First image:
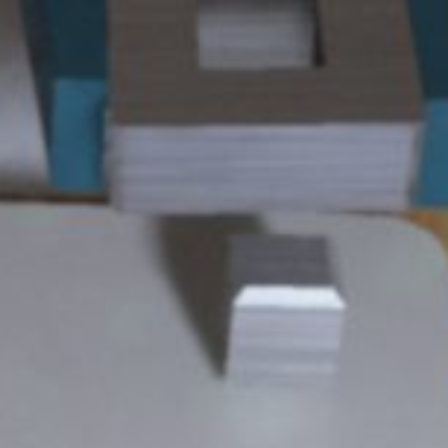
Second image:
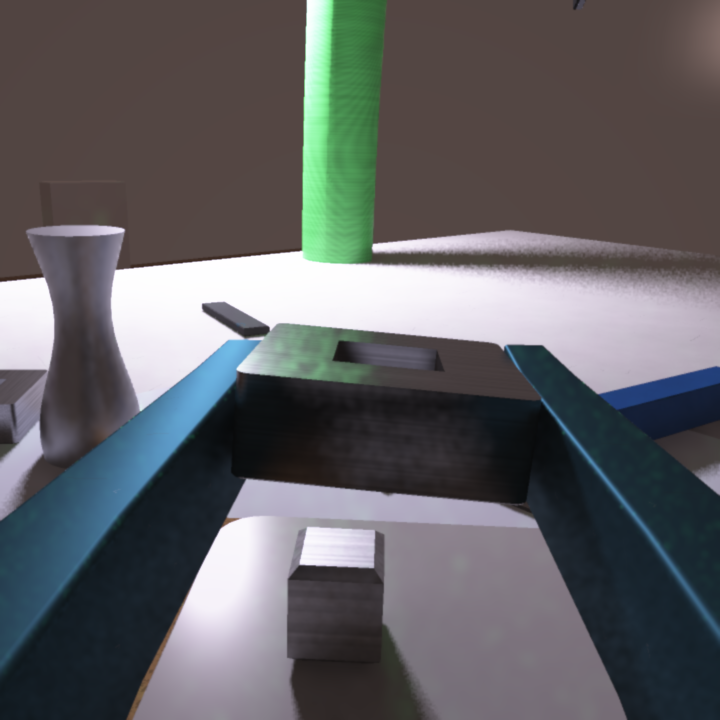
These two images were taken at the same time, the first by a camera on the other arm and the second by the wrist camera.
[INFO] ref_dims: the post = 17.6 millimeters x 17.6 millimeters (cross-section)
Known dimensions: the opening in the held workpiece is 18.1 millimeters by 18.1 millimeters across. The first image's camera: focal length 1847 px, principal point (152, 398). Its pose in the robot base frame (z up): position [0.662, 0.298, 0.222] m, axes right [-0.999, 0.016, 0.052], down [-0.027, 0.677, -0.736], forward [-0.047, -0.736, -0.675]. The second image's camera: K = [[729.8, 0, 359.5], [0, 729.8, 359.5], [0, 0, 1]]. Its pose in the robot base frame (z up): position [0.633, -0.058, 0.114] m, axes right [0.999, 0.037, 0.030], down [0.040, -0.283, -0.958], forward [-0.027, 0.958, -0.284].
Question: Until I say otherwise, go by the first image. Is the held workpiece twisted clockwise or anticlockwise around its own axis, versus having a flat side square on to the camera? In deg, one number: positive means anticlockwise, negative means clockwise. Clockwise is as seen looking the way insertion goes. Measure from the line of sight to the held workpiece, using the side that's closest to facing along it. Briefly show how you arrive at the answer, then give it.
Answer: Across its bottom, its midline runs from (110, 119) to (400, 116)
Square to the camera, that would run from (111, 112) to (401, 123)
So it's rolled about 5° anticlockwise
Final answer: 5
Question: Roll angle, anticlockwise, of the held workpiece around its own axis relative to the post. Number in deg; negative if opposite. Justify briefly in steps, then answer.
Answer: Across its bottom, its midline runs from (110, 119) to (400, 116)
Matched to the post, that would run from (110, 119) to (400, 116)
So it's rolled about 0°
Final answer: 0
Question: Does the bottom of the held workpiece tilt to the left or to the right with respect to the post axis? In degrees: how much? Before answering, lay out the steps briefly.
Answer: Bottom at (255, 117)
10 mm back along its center line: (258, 64)
If it were straight, that would be at (261, 61)
The difference has a component of 3.1 px to the left
At about 6.7 px/mm, that's 3.1 / 6.7 = 0.5 mm
Its top leans asin(0.5 / 10) = 3° that way, so its bottom points to the right
Final answer: 3 deg right
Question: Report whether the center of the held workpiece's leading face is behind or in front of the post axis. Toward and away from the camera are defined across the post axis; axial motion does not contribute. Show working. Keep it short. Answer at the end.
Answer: The first image: bottom at (255, 117), post at (286, 260)
The second image: bottom at (379, 444), post at (339, 546)
Let g be the gap along the axis, d the offset away from the first image's camera, and s the offset to the right in the first image
s ≈ -7.5 mm
In the first image it looks 21.0 mm out along the axis: 0.79 g + 0.61 d + 0.01 s = 21.0
In the second image it looks 17.7 mm out along the axis: 0.86 g - 0.5 d + 0.09 s = 17.7
Solving: g = 23.6 mm, d = 3.9 mm
Final answer: Behind
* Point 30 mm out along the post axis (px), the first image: (307, 102)
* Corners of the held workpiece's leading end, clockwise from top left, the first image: (110, 33), (386, 30), (416, 212), (110, 215)
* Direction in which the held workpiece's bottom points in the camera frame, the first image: [0.00, 0.68, 0.73]
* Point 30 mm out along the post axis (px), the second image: (342, 399)
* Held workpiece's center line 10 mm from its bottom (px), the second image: (384, 389)
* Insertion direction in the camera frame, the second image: [-0.03, 0.96, 0.28]
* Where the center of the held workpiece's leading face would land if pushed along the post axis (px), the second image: (374, 562)
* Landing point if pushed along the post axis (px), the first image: (242, 240)
